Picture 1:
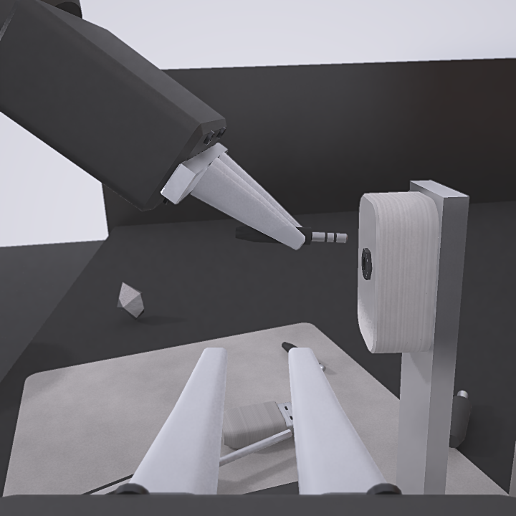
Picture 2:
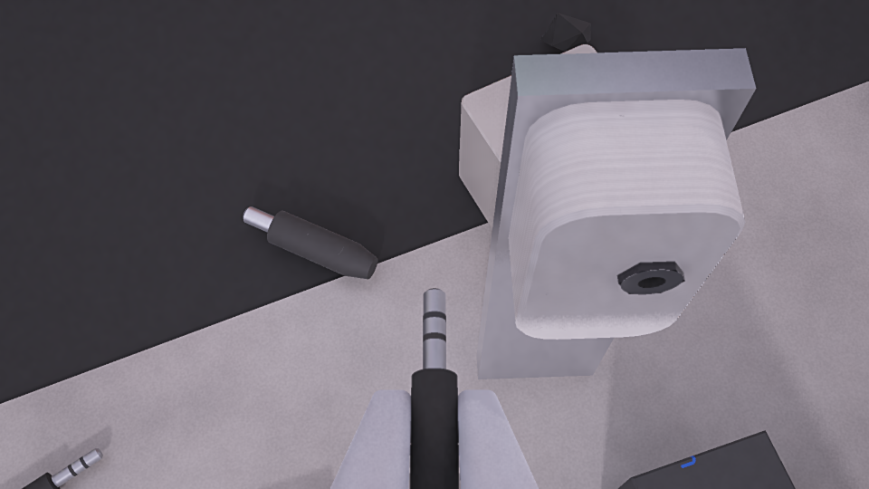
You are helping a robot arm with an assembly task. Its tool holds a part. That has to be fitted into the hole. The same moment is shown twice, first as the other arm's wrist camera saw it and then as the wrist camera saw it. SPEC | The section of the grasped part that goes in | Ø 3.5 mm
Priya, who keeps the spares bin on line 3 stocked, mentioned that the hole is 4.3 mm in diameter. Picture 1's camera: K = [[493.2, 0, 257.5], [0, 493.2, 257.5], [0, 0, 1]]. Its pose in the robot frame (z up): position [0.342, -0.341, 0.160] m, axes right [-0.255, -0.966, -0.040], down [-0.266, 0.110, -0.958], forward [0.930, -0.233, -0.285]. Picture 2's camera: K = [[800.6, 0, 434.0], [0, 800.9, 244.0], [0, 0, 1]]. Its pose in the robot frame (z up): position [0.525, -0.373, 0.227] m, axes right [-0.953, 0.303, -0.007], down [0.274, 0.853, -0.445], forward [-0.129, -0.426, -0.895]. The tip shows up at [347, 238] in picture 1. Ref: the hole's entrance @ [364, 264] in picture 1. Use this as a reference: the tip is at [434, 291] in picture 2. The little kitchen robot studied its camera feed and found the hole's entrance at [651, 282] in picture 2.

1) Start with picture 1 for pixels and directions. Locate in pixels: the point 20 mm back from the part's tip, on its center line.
[295, 235]

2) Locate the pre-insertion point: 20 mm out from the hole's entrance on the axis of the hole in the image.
[301, 266]

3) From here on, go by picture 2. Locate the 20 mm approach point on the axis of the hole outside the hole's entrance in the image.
[673, 409]

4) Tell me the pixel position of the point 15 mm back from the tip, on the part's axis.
[434, 383]

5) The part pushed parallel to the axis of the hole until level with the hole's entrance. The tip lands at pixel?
[434, 290]

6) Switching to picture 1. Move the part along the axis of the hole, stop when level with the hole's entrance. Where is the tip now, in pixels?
[347, 238]

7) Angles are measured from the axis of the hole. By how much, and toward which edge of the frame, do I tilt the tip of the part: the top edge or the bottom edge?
5° toward the top edge

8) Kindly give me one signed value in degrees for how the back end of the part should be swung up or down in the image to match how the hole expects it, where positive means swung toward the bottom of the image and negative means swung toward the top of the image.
+5°

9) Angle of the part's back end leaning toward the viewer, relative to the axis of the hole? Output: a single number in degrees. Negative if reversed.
-1

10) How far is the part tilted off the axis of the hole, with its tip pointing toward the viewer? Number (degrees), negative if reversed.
1

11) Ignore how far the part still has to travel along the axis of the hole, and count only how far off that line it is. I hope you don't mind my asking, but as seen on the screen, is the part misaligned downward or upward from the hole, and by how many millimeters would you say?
Upward, 9.2 mm

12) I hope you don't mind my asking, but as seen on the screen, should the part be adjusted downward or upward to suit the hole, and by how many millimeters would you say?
Downward, 9.2 mm

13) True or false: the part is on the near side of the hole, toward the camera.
False

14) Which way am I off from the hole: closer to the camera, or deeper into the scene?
Deeper into the scene.

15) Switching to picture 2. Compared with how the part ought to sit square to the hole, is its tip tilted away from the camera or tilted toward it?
Away from the camera
